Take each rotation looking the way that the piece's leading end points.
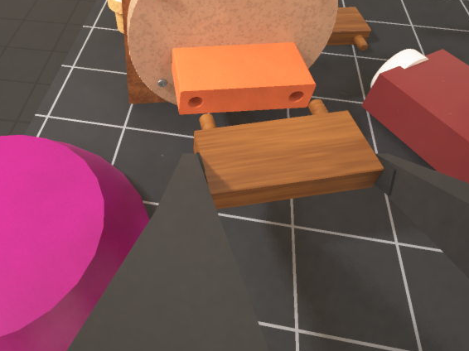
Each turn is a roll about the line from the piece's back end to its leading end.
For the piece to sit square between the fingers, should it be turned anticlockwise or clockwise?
clockwise
